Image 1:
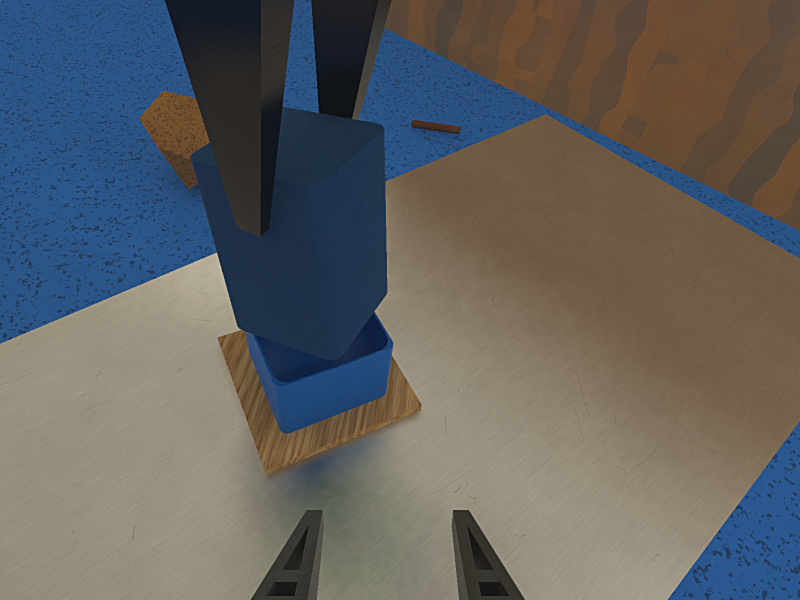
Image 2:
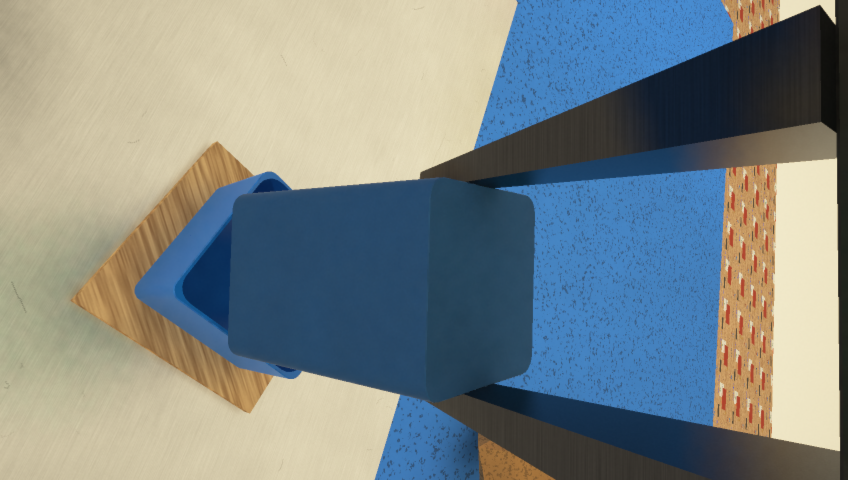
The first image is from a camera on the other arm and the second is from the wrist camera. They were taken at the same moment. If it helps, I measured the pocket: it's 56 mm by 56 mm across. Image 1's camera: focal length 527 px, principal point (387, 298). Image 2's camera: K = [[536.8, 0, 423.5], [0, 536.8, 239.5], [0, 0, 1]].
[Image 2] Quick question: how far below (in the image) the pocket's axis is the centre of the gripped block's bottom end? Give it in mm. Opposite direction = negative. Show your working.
Leading end at (296, 273), pocket at (282, 275)
Gap along the axis ≈ 10.9 mm
Pushed straight in, it lands at (281, 274)
Its miss has a component of 0.7 px up in the image
Scale that way ≈ 2.65 px/mm
Offset = 0.7 / 2.65 = 0.3 mm
Answer: -0.3
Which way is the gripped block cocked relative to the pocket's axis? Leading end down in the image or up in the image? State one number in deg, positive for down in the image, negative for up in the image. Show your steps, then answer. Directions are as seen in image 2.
Leading end at (296, 273)
50 mm back along its center line: (401, 280)
If it were straight, that would be at (384, 269)
The difference has a component of 12.7 px down in the image
At about 3.32 px/mm, that's 12.7 / 3.32 = 3.8 mm
Its tail end leans asin(3.8 / 50) = 4° that way, so its leading end points up in the image
Answer: -4
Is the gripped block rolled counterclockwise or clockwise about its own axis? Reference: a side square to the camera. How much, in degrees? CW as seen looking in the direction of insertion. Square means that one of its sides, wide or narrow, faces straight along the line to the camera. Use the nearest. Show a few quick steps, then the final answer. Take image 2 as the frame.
Across its leading end, its midline runs from (294, 348) to (298, 199)
Square to the camera, that would run from (290, 348) to (302, 200)
So it's rolled about 4° counterclockwise
Answer: counterclockwise, 4°
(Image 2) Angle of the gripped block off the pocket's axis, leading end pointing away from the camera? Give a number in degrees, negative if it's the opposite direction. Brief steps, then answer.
Leading end at (296, 273)
50 mm back along its center line: (401, 280)
If it were straight, that would be at (384, 269)
The difference has a component of 17.4 px away from the camera
At about 2.53 px/mm, that's 17.4 / 2.53 = 6.9 mm
Its tail end leans asin(6.9 / 50) = 8° that way, so its leading end points toward the camera
Answer: -8
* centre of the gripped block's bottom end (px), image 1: (314, 306)
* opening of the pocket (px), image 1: (314, 321)
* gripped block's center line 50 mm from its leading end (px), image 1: (301, 214)
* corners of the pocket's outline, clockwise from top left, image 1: (240, 297), (345, 267), (392, 345), (277, 386)
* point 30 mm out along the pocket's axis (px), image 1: (313, 277)
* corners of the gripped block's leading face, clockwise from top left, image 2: (232, 191), (352, 206), (348, 340), (226, 358)
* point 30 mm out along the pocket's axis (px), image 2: (326, 272)
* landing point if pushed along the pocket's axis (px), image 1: (315, 321)
